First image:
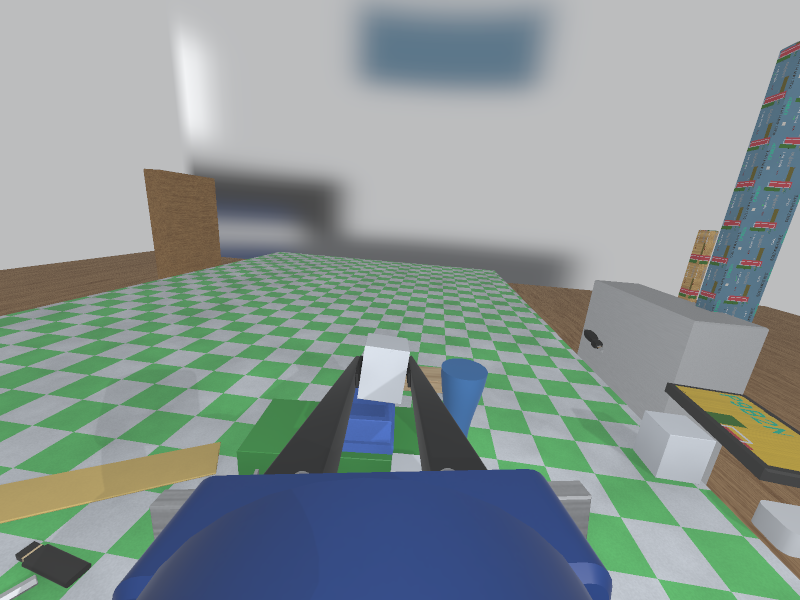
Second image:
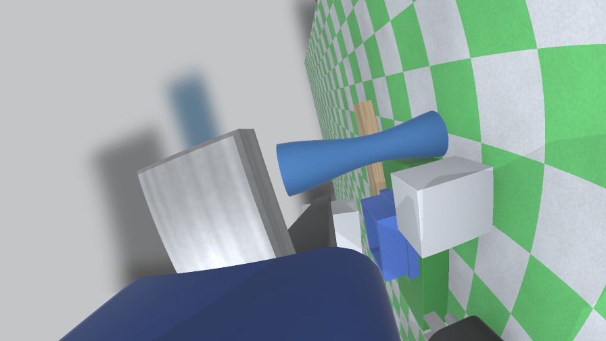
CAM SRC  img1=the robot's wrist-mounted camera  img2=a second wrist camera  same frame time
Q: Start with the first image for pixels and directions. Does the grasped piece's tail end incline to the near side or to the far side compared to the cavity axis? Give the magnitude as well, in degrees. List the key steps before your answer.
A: If it were straight, the grasped piece would be seen about 58° from end-on
It's seen about 63° from end-on
Its tail end leans 63 - 58 = 5° to the far side, so its leading end points to the near side
=> Far side, 5 deg
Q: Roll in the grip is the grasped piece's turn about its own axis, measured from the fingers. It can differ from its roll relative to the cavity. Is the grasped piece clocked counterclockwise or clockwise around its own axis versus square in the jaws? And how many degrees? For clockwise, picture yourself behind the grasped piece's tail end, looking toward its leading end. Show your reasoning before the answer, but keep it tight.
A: Across its leading end, its midline runs from (359, 388) to (400, 394)
Square in the fingers, that would run from (359, 388) to (400, 394)
So it's rolled about 0°
=> 0 deg
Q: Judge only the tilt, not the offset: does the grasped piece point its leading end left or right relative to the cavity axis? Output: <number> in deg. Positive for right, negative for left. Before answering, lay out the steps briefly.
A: Leading end at (379, 391)
20 mm back along its center line: (385, 358)
If it were straight, that would be at (381, 359)
The difference has a component of 3.5 px right
At about 1.8 px/mm, that's 3.5 / 1.8 = 1.9 mm
Its tail end leans asin(1.9 / 20) = 5° that way, so its leading end points left
=> -5
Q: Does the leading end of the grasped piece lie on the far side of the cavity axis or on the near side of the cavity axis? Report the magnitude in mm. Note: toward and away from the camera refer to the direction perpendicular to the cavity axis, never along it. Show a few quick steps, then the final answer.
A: The first image: leading end at (379, 391), cavity at (361, 400)
The second image: leading end at (358, 225), cavity at (372, 238)
Let g be the gap along the axis, d the offset away from the first image's camera, and s the offset to the right in the first image
s ≈ 10.2 mm
In the first image it looks 4.8 mm out along the axis: 0.84 g + 0.55 d - 0.02 s = 4.8
In the second image it looks 5.6 mm out along the axis: 0.99 g + 0.15 d - 0.07 s = 5.6
Solving: g = 6.5 mm, d = -0.8 mm
=> Near side, 0.8 mm
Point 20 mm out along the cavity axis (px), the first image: (362, 368)
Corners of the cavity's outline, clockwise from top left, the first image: (341, 385), (387, 388), (385, 417), (331, 413)
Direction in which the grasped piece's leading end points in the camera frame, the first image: [-0.16, 0.97, 0.18]
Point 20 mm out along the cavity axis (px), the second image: (337, 247)
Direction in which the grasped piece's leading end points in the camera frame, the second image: [0.98, -0.13, -0.12]
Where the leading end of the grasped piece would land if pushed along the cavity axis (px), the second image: (369, 222)
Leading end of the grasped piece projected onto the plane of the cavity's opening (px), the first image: (379, 401)
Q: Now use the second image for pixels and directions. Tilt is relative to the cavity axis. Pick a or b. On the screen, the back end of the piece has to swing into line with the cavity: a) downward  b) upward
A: a
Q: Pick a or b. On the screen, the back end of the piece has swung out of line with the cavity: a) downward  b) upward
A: b
